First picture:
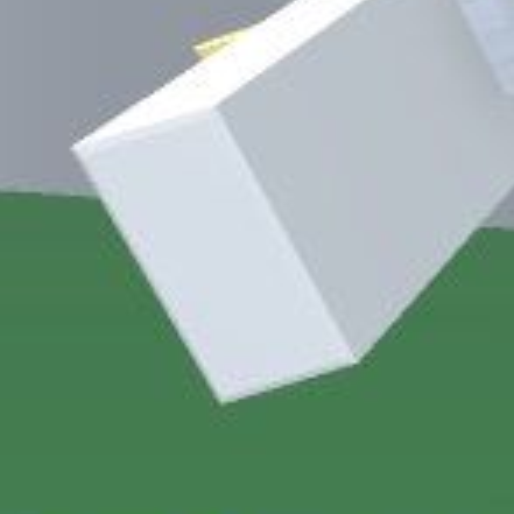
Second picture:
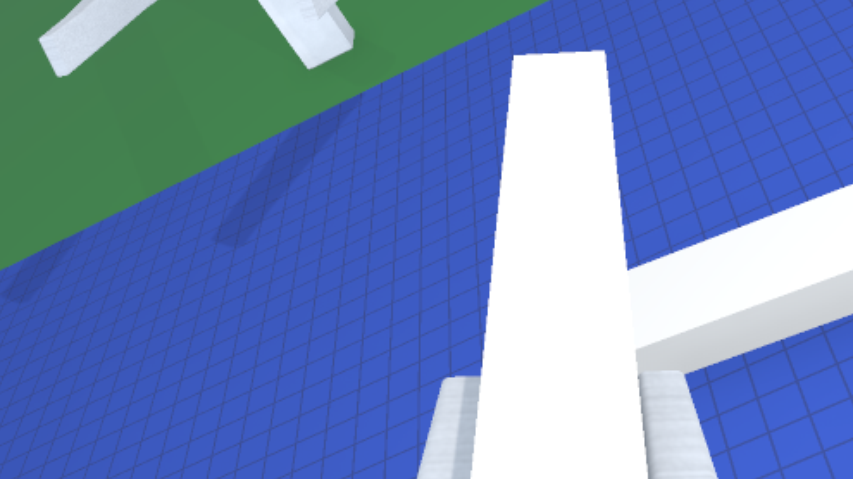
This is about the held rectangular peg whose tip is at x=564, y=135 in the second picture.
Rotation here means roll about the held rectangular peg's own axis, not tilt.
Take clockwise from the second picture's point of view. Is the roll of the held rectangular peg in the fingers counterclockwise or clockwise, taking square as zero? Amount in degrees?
counterclockwise, 1.9°

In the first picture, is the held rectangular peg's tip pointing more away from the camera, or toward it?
toward

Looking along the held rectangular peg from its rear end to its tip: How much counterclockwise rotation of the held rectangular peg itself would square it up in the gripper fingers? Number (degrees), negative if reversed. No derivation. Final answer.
-1.9

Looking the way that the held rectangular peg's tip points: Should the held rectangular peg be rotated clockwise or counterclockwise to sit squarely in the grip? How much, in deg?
clockwise, 1.9°
